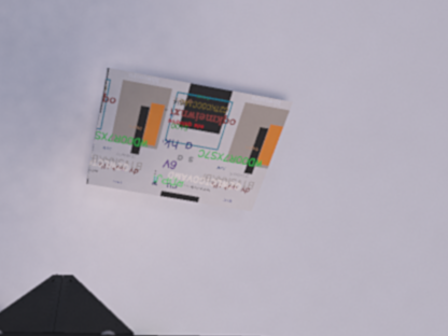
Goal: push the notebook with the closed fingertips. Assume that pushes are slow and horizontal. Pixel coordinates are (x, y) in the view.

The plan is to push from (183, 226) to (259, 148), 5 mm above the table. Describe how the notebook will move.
It slides, and turns counterclockwise by about 35° (seen from above).
